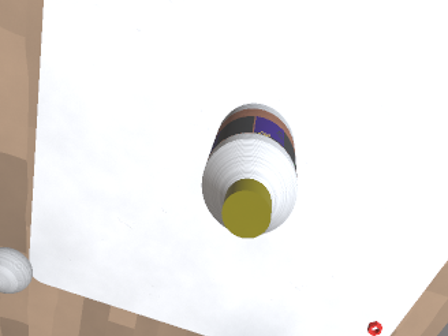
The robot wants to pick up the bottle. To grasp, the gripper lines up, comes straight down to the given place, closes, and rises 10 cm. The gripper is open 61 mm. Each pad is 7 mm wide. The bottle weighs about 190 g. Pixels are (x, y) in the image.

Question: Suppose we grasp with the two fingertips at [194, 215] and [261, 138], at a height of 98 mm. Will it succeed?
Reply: No.
